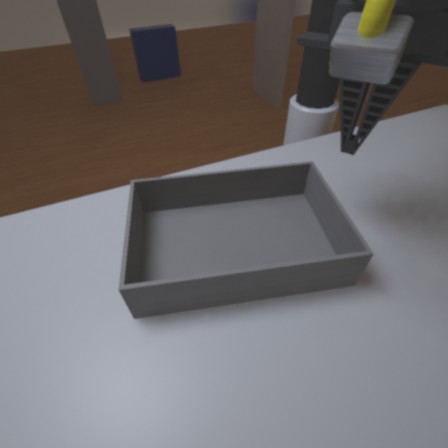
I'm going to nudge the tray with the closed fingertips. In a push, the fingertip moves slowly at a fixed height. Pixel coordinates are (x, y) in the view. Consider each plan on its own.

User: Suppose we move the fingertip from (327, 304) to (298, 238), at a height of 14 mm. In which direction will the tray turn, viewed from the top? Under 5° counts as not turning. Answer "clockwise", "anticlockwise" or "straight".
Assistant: anticlockwise

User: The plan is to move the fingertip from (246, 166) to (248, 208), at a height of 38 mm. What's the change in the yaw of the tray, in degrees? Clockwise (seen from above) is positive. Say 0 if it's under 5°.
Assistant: 11

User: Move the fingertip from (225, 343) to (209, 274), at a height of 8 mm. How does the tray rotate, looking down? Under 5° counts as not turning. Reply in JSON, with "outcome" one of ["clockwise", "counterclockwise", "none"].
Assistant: {"outcome": "clockwise"}

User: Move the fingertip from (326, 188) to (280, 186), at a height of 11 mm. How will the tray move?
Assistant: It slides, and turns counterclockwise by about 15° (seen from above).

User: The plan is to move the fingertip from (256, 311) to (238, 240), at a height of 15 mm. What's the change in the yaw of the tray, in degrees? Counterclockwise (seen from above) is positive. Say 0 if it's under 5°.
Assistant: 0

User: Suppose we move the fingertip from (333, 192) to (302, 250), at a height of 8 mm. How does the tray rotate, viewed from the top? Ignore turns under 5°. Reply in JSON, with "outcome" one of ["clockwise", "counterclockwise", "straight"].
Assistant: {"outcome": "clockwise"}
